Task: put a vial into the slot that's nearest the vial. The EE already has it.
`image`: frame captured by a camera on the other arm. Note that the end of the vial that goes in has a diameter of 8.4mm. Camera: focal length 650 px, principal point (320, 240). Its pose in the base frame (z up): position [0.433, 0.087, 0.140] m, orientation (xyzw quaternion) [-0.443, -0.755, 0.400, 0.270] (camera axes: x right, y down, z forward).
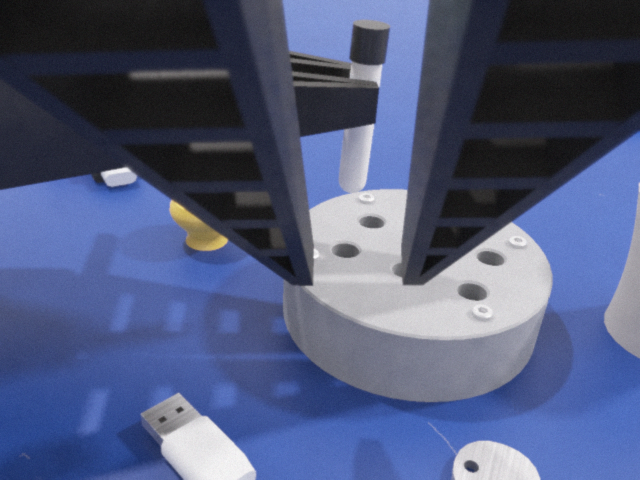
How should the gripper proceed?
It's lined up and straight, so guide it straight in.

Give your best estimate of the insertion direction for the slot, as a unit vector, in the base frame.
[0.00, 0.00, -1.00]

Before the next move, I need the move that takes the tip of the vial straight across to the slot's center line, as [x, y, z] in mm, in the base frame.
[0.0, 0.0, 0.0]

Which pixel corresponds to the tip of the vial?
(350, 191)

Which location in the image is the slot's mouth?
(345, 248)

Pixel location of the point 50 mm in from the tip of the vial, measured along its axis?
(371, 26)

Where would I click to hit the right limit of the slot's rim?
(359, 250)

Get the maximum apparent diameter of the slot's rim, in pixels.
28 px

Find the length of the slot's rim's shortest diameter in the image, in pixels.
15 px

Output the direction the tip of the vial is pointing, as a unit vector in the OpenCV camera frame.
[-0.09, 0.85, 0.53]

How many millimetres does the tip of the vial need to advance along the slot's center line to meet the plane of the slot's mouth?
21.3 mm

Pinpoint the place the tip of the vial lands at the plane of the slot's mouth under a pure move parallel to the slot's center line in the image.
(345, 249)
